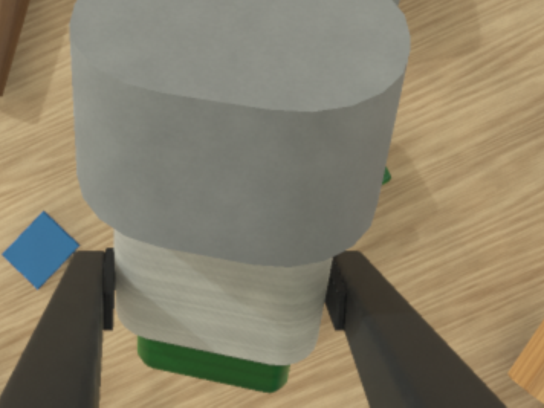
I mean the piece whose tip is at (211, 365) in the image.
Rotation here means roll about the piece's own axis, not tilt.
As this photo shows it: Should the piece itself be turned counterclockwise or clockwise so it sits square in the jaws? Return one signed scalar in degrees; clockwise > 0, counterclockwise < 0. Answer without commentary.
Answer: -14.1
